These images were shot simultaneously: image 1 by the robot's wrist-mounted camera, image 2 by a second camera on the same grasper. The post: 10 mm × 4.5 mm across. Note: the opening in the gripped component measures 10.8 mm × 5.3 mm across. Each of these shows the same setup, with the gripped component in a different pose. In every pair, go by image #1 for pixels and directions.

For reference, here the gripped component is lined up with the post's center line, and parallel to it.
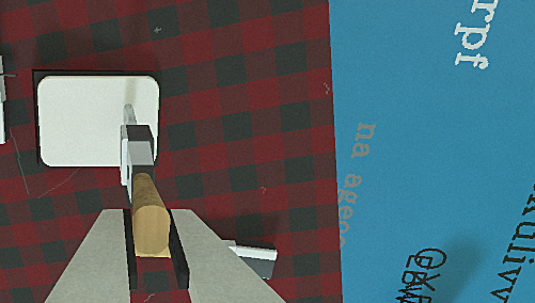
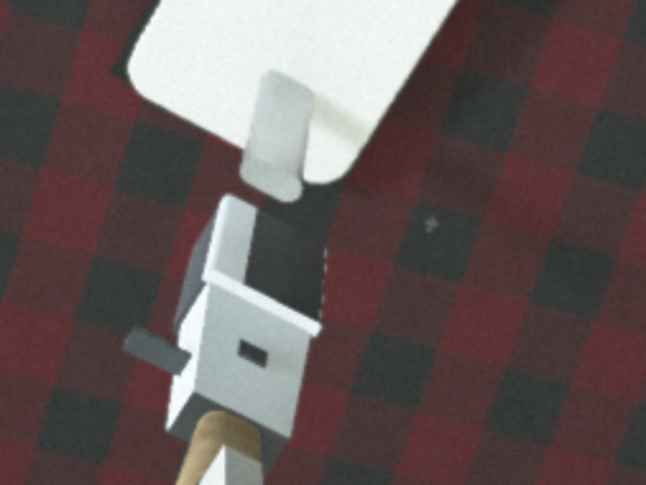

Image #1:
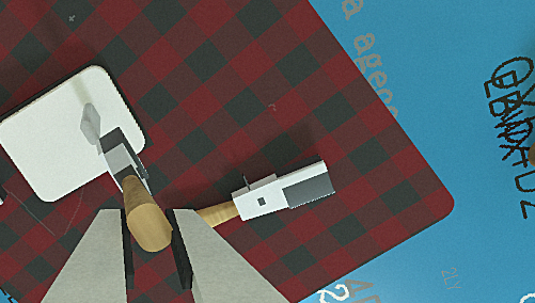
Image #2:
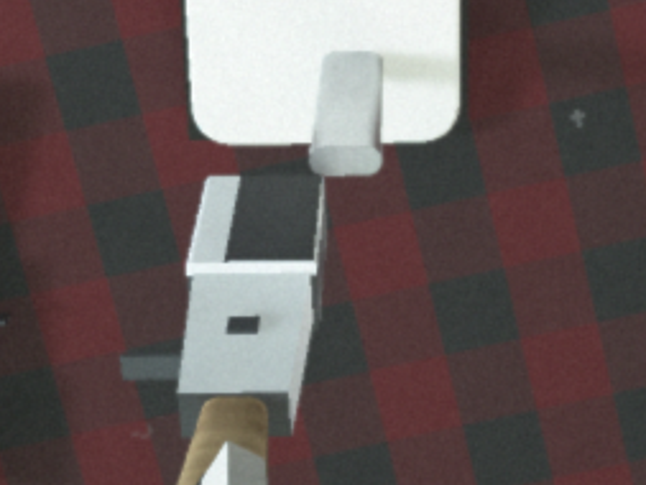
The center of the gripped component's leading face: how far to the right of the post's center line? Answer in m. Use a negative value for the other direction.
0.0103
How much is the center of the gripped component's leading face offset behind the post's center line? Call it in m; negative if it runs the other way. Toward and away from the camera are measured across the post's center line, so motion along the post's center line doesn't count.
0.0062
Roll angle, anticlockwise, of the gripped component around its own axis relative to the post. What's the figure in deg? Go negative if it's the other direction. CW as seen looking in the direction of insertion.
0.5

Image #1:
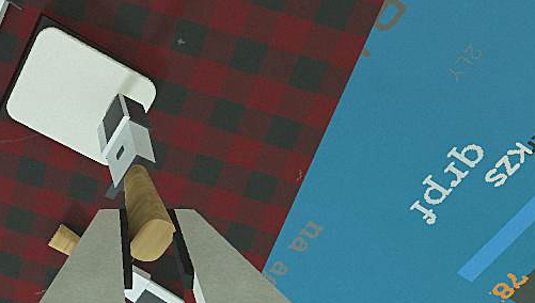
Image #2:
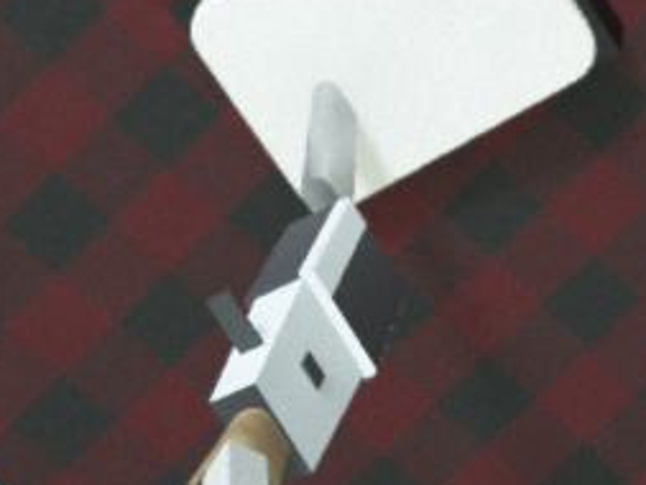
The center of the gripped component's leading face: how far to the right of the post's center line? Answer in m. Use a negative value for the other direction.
0.0014
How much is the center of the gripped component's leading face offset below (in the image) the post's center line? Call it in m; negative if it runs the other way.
-0.0045
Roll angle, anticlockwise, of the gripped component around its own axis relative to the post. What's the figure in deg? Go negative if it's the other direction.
0.0
